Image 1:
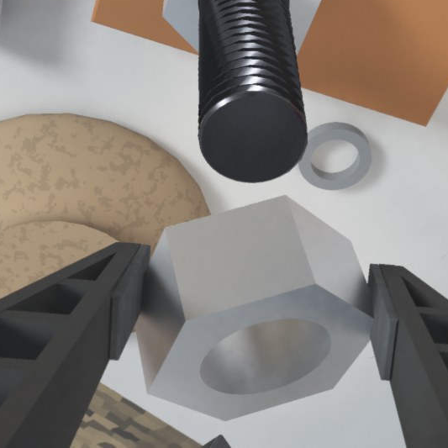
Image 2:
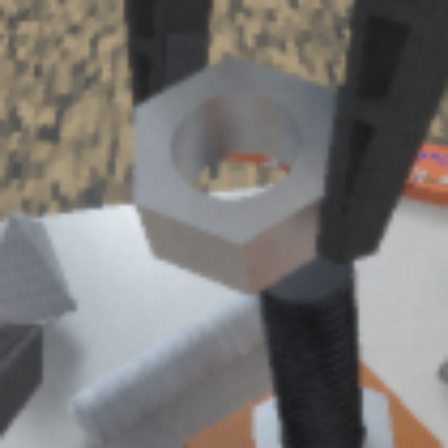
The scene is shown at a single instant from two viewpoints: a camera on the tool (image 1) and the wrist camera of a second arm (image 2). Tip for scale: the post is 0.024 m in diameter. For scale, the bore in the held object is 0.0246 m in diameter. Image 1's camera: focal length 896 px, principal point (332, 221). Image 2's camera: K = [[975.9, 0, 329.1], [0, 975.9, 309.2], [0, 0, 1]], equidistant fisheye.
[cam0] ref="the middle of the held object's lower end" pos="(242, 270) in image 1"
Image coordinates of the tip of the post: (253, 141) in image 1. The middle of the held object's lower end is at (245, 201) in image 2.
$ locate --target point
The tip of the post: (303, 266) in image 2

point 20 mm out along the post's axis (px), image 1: (257, 198)
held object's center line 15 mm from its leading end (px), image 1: (259, 333)
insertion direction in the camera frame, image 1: [-0.11, -0.62, 0.77]
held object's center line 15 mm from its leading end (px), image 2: (238, 159)
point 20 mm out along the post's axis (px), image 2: (296, 200)
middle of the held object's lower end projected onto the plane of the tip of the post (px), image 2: (260, 292)
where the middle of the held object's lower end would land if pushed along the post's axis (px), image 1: (238, 187)
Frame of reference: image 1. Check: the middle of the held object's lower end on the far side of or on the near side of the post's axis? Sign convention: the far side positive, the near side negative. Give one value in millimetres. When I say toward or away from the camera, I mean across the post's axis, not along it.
11.8
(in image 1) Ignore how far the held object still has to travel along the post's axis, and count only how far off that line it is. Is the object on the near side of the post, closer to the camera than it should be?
No
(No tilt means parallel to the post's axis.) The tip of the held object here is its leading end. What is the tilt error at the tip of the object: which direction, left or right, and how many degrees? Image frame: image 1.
Left, 11°
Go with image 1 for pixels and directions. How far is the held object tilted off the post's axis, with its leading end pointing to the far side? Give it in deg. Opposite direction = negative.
-12
